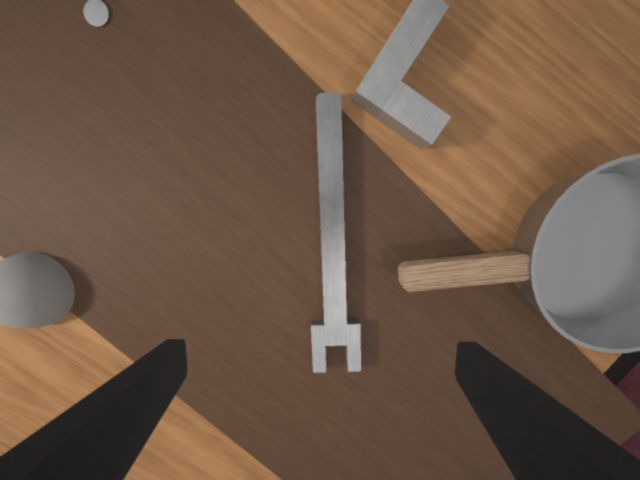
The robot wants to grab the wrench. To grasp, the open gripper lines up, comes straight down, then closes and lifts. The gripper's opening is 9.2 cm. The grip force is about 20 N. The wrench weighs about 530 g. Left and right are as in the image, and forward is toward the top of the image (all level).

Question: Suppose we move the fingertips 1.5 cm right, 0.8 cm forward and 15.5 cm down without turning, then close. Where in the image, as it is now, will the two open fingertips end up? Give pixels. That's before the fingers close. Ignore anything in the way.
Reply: [285, 246] and [394, 247]

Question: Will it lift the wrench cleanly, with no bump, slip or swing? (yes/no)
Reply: no
